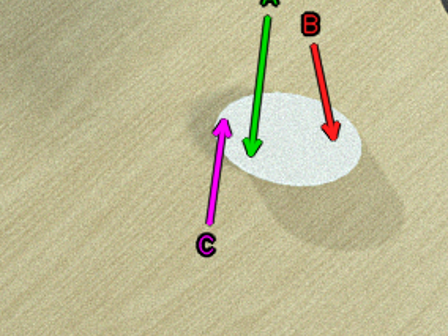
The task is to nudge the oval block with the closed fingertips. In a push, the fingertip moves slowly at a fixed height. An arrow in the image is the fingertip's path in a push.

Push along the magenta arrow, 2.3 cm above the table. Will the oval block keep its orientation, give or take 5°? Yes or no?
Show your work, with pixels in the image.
The push goes from (209, 222) to (223, 121).
In the image, it goes mostly up.
The center of mass is at (291, 138).
The push's line passes left of the center of mass.
Pushing up, left of the center of mass, turns it clockwise.
Answer: No
